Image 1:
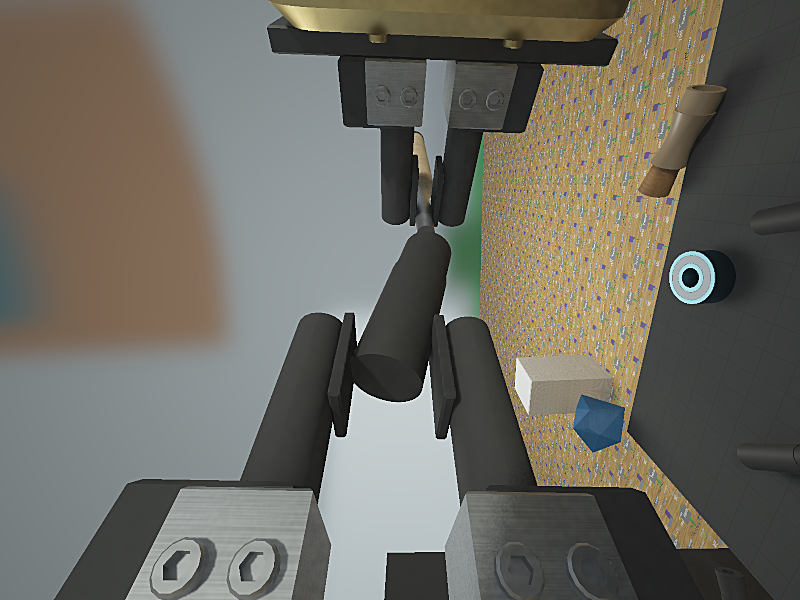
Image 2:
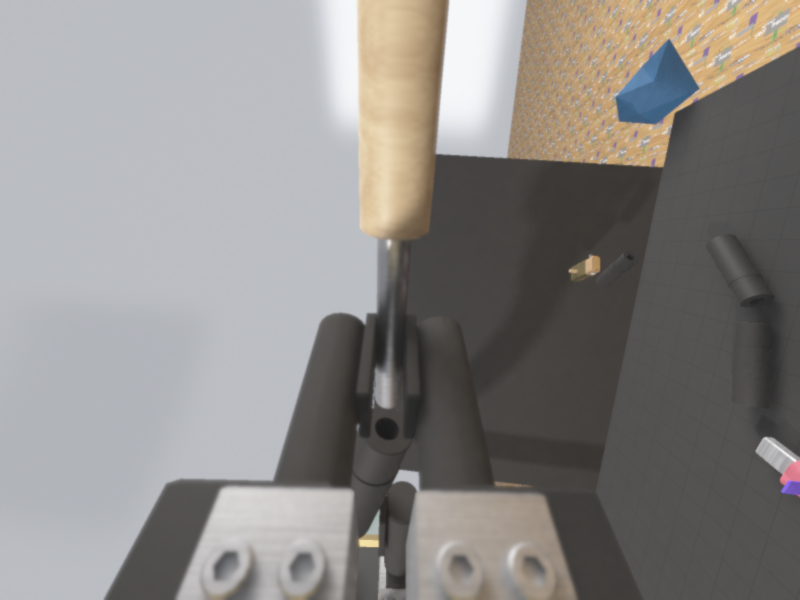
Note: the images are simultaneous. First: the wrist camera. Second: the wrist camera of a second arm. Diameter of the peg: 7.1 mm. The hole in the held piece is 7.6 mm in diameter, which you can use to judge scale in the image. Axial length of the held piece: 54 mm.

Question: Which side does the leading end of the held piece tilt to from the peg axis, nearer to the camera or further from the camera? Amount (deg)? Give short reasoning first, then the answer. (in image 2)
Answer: Leading end at (387, 428)
30 mm back along its center line: (364, 481)
If it were straight, that would be at (384, 487)
The difference has a component of 4.3 px further from the camera
At about 2.88 px/mm, that's 4.3 / 2.88 = 1.5 mm
Its back end leans asin(1.5 / 30) = 3° that way, so its leading end points nearer to the camera
Final answer: Nearer, 3 degrees
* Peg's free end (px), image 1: (425, 234)
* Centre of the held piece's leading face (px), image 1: (427, 251)
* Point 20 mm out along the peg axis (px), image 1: (429, 262)
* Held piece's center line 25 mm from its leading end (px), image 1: (412, 297)
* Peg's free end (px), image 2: (388, 398)
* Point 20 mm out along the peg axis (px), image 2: (386, 445)
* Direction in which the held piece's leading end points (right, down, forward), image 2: [0.28, -0.82, -0.51]
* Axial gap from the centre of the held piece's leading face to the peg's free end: 12.6 mm
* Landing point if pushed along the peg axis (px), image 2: (388, 397)
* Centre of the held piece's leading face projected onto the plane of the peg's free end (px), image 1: (425, 234)
